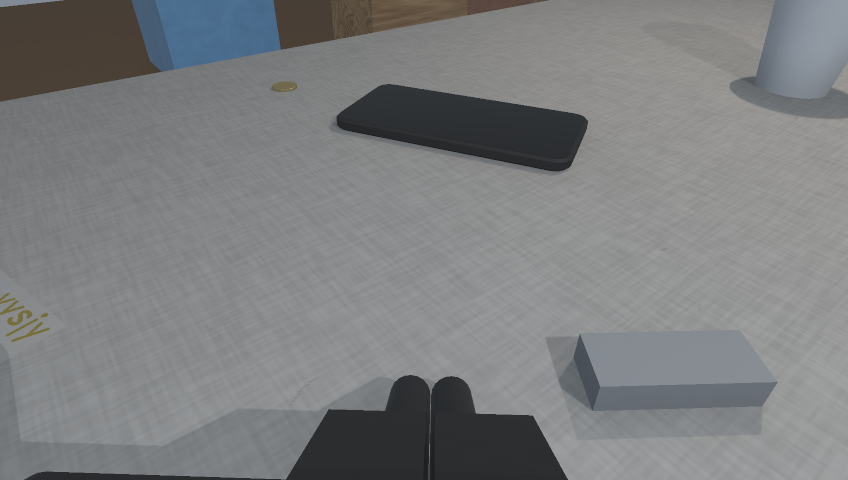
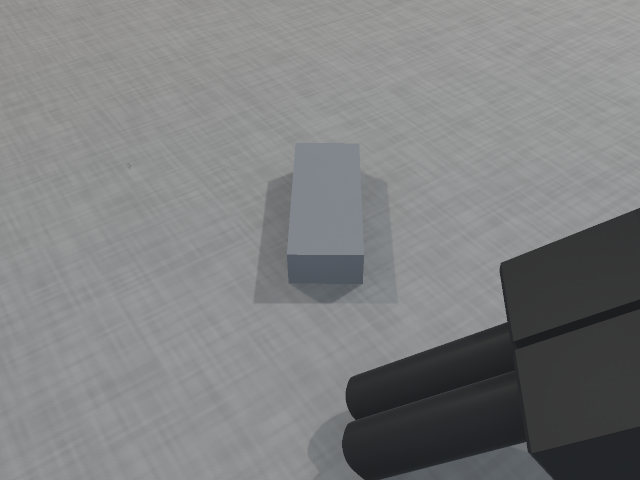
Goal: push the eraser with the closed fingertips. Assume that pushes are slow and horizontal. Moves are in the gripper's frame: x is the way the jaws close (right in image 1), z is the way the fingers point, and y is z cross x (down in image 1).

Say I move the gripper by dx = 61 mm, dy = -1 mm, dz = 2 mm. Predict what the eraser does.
It slides, and turns counterclockwise by about 15° (seen from above).

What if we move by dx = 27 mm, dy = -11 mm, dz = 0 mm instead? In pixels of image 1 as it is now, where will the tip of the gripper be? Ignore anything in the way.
[513, 364]

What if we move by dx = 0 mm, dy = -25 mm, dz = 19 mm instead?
[432, 313]
